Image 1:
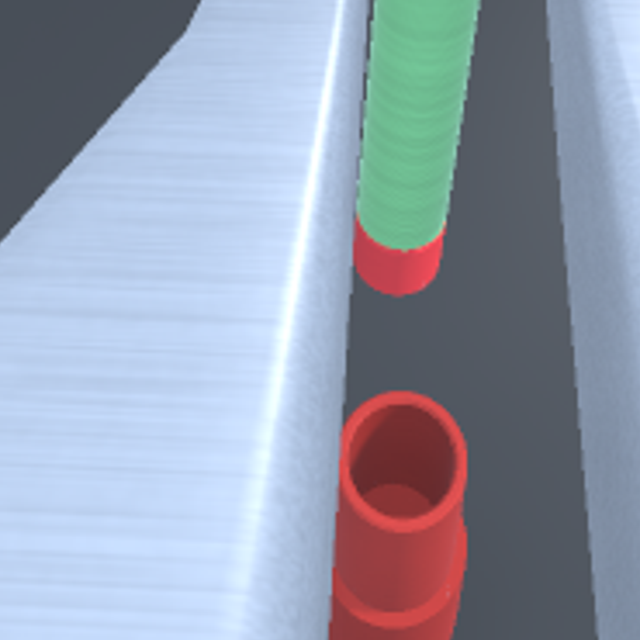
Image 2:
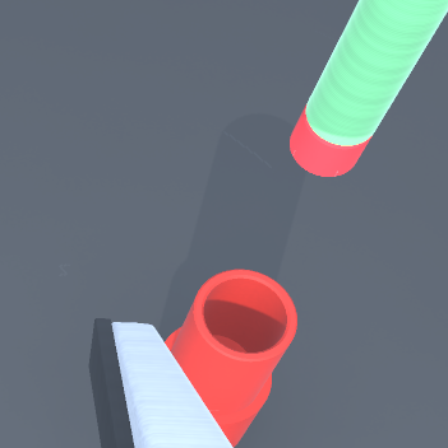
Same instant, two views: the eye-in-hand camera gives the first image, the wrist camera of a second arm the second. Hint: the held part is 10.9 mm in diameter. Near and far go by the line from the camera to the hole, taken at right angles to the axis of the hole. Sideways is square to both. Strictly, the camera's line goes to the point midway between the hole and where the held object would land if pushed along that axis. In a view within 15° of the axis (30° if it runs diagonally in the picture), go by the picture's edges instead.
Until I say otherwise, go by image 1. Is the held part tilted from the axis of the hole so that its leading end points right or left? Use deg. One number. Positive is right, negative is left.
-1

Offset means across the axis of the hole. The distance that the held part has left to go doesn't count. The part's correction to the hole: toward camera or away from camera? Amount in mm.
Away from camera, 1.2 mm.

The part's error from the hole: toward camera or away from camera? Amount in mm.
Toward camera, 1.2 mm.

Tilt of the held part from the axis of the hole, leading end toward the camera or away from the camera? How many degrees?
0°

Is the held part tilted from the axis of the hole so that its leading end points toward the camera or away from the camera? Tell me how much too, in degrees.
0°
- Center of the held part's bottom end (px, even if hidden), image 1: (395, 258)
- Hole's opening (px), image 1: (401, 457)
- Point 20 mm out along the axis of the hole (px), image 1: (408, 385)
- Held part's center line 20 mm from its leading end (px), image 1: (408, 155)
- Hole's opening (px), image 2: (245, 313)
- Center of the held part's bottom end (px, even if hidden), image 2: (322, 150)
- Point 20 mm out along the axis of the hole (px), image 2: (273, 263)
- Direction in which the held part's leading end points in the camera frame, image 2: [-0.01, 0.42, 0.91]
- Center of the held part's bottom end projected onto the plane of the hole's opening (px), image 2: (244, 297)
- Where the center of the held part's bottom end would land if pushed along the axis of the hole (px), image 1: (379, 463)

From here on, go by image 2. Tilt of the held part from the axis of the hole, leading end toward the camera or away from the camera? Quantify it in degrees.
1° away
